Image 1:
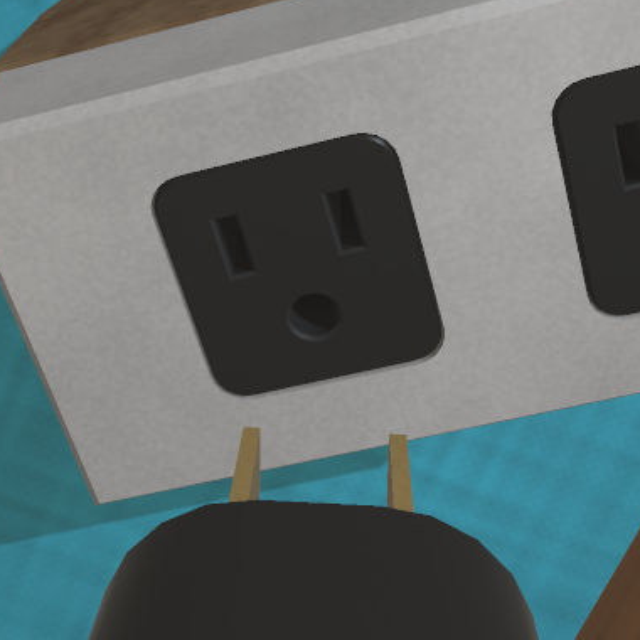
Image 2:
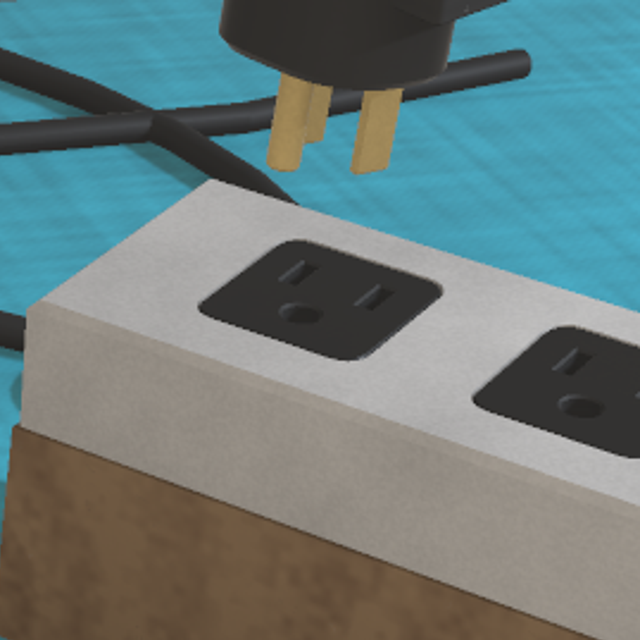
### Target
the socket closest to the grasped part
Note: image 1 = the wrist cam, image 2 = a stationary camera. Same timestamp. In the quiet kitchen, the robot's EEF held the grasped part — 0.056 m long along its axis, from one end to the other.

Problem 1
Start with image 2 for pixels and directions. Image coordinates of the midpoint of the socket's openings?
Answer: (320, 297)
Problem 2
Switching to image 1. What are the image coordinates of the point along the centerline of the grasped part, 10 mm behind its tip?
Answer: (318, 599)
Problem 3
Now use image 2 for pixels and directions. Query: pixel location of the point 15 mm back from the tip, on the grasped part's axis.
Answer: (329, 61)
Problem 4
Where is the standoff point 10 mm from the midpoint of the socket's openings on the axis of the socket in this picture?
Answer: (327, 237)
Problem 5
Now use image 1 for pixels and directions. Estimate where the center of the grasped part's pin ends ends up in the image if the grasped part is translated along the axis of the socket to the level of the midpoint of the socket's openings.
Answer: (321, 334)
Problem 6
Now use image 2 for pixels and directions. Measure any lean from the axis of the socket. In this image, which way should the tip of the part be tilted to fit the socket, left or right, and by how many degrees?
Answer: Right, 4 degrees
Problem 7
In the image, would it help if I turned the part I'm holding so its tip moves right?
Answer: Yes
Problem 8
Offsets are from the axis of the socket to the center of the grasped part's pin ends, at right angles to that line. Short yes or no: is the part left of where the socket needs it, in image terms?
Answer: Yes
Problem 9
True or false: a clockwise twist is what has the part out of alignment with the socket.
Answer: True
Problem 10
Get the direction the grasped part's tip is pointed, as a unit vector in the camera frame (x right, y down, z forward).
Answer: [-0.09, 0.89, 0.44]
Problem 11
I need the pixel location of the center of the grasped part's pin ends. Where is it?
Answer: (310, 162)
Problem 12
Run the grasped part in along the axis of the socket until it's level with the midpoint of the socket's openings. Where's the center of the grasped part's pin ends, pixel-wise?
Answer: (294, 320)
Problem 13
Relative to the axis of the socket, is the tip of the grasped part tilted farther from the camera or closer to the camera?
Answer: Closer
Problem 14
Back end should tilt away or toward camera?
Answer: toward
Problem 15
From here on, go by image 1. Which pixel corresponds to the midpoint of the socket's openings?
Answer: (301, 273)
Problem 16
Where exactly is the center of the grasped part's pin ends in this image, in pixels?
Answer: (322, 513)
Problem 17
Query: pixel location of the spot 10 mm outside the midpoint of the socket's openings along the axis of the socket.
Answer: (299, 328)
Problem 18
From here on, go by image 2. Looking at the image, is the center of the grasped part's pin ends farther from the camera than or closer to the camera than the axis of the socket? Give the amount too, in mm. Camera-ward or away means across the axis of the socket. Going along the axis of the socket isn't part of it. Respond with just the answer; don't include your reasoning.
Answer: 7.6 mm closer
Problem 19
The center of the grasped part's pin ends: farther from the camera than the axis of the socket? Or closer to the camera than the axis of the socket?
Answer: Closer
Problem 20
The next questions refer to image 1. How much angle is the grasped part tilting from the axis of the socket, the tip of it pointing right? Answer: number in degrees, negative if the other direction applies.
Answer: 2
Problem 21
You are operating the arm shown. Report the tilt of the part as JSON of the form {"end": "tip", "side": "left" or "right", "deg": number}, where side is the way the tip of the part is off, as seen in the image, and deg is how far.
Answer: {"end": "tip", "side": "right", "deg": 2}
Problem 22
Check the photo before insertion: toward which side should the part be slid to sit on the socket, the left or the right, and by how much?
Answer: The left, 2.4 mm
